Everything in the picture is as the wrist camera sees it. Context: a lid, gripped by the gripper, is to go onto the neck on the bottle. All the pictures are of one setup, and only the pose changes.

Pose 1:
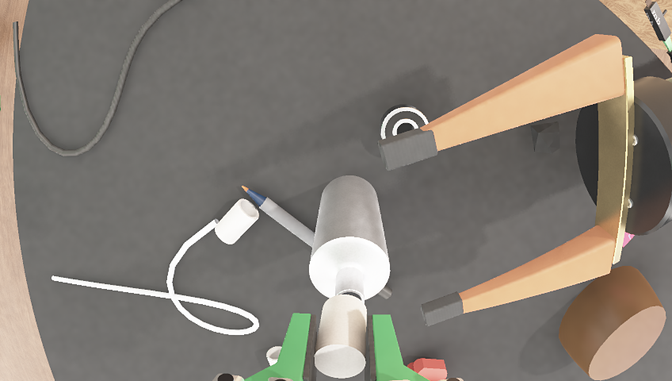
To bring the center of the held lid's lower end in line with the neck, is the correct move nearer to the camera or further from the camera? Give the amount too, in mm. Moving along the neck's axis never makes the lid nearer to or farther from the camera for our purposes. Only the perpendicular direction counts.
1 mm nearer

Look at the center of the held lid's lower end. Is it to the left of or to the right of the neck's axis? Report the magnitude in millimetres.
2 mm left
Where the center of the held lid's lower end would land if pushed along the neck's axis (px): (344, 302)
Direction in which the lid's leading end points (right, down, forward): [0.08, -0.34, 0.94]

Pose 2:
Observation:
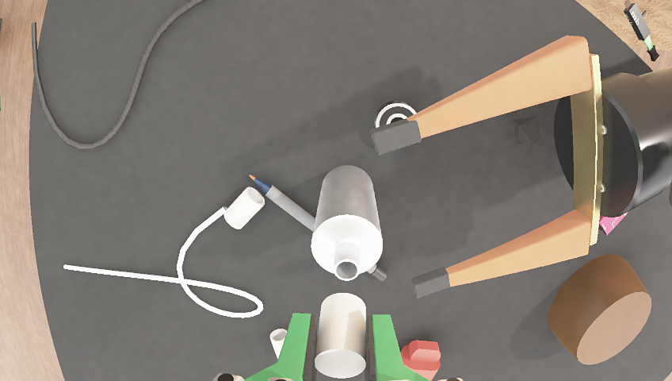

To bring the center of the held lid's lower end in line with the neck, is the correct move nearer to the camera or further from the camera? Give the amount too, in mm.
2 mm further

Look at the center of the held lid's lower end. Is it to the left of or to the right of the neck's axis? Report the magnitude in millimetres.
1 mm left
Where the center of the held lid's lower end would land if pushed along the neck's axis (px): (344, 267)
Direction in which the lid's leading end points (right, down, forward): [0.06, -0.44, 0.90]

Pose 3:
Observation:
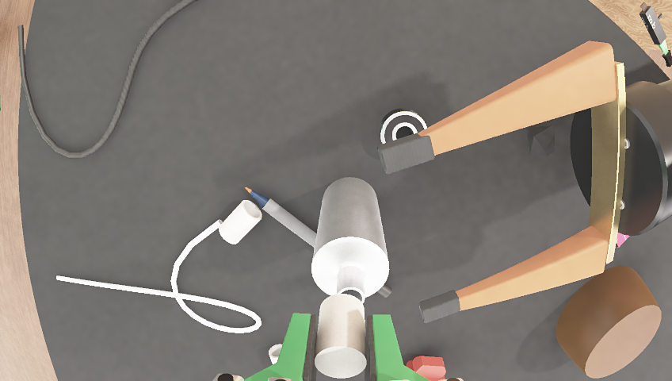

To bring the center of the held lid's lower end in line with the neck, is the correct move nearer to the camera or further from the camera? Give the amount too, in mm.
3 mm further

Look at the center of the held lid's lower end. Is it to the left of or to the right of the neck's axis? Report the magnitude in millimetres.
3 mm left
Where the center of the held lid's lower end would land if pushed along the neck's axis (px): (342, 293)
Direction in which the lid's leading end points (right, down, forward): [0.03, -0.38, 0.92]

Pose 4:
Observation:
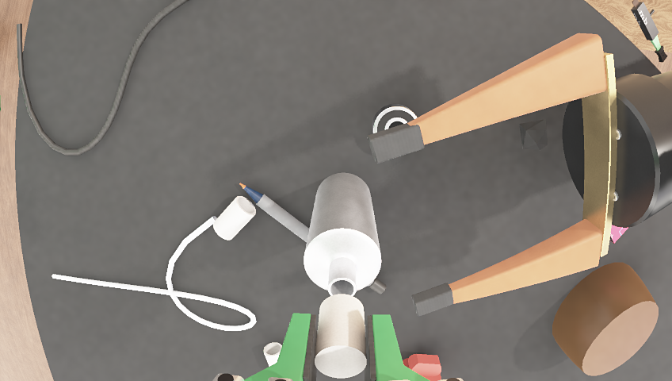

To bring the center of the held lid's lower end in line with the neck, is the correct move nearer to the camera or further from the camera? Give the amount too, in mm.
1 mm nearer

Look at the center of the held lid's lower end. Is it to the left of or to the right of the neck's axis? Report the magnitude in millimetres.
0 mm
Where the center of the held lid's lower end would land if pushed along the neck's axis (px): (342, 290)
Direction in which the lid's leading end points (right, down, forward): [0.03, -0.36, 0.93]

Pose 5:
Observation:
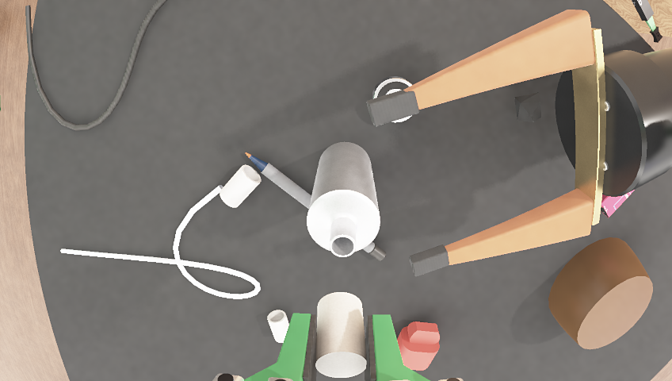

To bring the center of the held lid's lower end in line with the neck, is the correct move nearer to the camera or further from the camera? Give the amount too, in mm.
8 mm nearer

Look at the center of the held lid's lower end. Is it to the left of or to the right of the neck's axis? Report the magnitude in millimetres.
0 mm
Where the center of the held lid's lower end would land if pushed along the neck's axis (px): (341, 260)
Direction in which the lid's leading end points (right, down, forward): [-0.01, -0.49, 0.87]

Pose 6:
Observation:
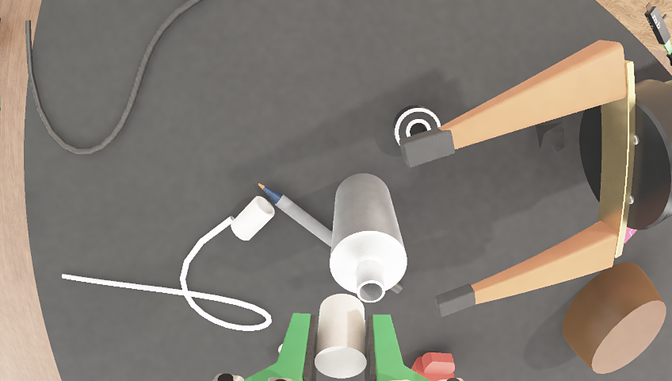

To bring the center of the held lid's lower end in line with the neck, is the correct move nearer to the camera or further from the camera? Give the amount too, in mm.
2 mm further

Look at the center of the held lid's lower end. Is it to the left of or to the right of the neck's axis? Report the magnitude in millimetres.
12 mm left
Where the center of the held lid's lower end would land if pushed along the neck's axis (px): (342, 290)
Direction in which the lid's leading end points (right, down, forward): [0.03, -0.38, 0.92]

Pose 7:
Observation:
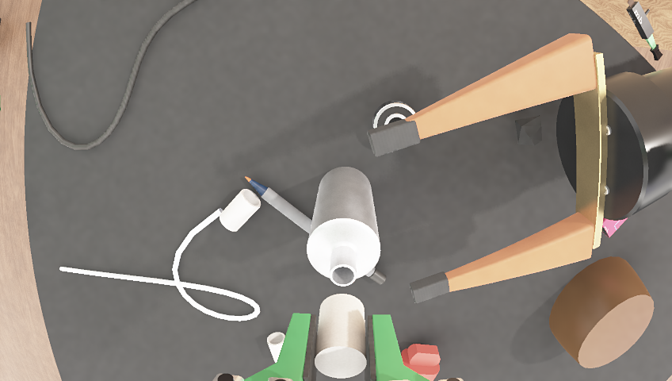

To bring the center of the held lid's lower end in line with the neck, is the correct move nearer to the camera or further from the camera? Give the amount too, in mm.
0 mm

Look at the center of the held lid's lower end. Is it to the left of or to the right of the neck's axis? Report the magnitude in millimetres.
0 mm
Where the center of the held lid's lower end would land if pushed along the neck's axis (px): (342, 275)
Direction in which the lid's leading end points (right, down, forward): [0.03, -0.38, 0.92]

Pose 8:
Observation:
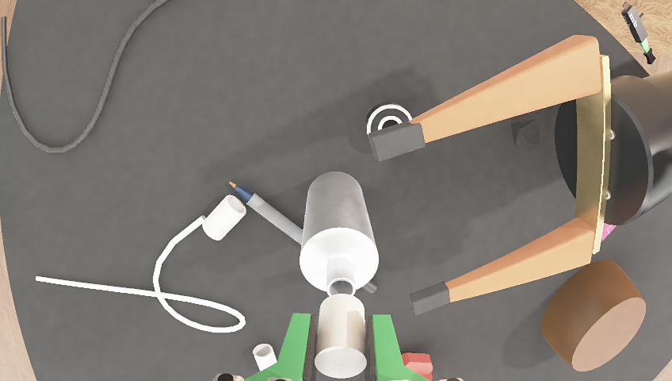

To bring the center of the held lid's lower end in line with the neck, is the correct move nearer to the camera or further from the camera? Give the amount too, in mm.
2 mm nearer

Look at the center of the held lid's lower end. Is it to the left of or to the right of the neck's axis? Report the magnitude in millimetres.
0 mm
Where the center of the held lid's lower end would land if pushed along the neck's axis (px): (340, 293)
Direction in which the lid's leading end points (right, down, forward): [0.03, -0.38, 0.92]
